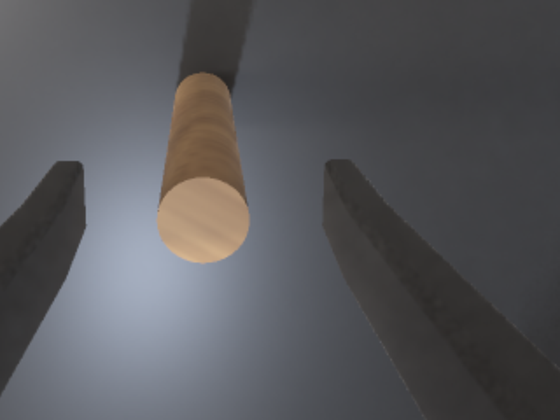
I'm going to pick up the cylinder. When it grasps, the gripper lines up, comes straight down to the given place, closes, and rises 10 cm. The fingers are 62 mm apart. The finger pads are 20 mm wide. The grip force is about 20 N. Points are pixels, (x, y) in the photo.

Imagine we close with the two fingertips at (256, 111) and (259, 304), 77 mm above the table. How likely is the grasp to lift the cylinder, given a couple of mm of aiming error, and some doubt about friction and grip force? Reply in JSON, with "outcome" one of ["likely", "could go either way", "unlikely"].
{"outcome": "unlikely"}
